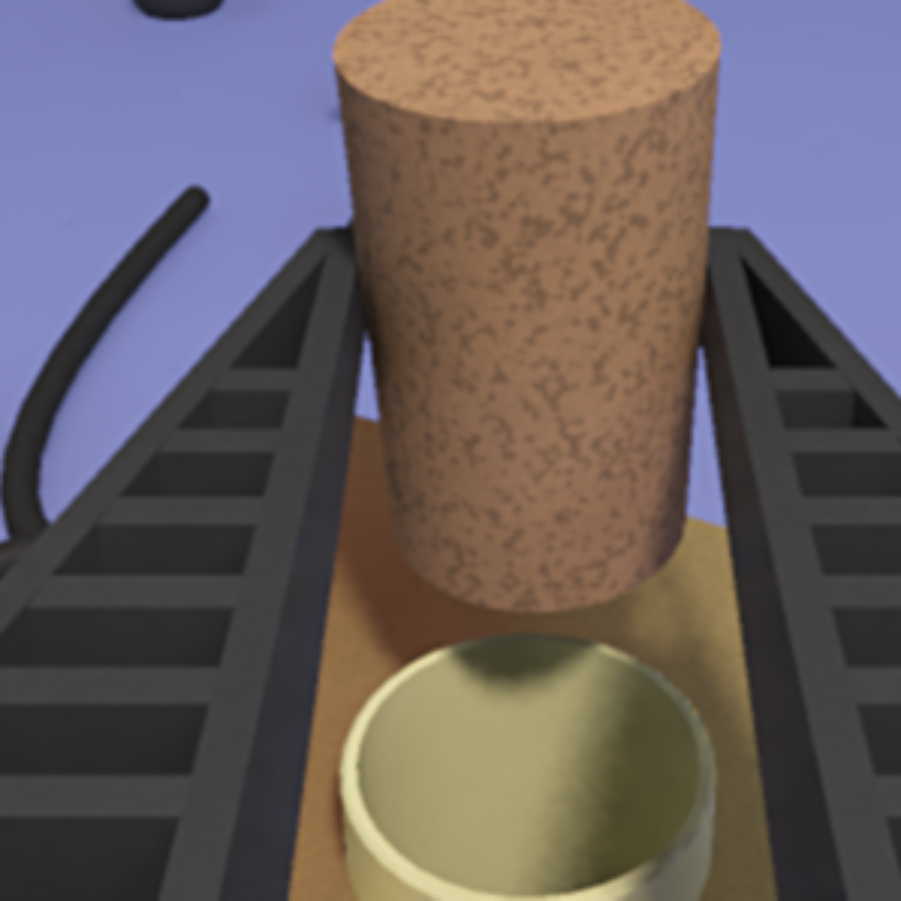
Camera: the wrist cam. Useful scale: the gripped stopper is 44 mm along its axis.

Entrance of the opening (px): (528, 757)
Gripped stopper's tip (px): (539, 512)
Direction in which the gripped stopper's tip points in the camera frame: [0.02, 0.89, 0.46]
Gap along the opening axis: 11.3 mm
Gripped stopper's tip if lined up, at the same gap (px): (528, 651)
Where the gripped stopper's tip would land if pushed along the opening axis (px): (539, 613)
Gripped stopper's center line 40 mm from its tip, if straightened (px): (540, 94)
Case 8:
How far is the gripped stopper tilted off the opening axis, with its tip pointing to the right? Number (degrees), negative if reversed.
1.3
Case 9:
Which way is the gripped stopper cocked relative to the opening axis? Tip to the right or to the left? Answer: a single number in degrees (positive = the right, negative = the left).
1.3
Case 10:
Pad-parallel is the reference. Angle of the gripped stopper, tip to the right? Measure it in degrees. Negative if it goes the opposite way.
1.3
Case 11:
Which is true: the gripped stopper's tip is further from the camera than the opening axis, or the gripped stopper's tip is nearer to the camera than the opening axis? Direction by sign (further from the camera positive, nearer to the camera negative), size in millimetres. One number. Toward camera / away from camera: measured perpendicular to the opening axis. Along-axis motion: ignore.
17.4
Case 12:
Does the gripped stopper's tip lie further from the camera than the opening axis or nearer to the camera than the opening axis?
Further
